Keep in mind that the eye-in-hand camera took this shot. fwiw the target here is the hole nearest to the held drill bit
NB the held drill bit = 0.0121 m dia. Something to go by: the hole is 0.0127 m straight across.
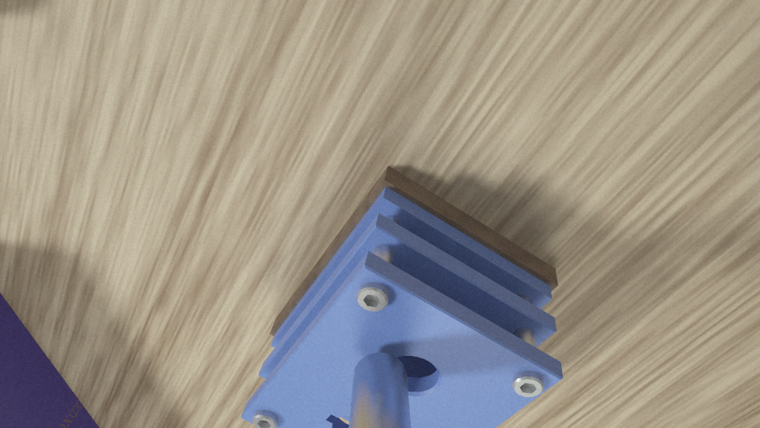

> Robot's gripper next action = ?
Swing the held drill bit's back end 6° left and 20° away from the camera, pivoting on its leading end. Move the held drill bit 7.3 mm right and 3.5 mm away from the camera. Then slide it straight in.
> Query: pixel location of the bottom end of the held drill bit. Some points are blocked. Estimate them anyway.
x=380, y=373
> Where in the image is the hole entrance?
x=411, y=376
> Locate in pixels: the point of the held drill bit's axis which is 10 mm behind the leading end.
x=380, y=399
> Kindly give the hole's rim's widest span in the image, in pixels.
54
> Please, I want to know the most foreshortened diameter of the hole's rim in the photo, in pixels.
36
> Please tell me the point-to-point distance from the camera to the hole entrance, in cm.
14.1 cm
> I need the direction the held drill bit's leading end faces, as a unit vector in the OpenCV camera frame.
[0.00, -0.26, 0.96]
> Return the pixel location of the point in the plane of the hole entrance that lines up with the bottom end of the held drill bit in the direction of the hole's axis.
x=382, y=361
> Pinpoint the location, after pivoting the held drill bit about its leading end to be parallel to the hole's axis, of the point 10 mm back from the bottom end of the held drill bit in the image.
x=372, y=410
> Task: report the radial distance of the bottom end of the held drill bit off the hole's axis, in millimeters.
8.1
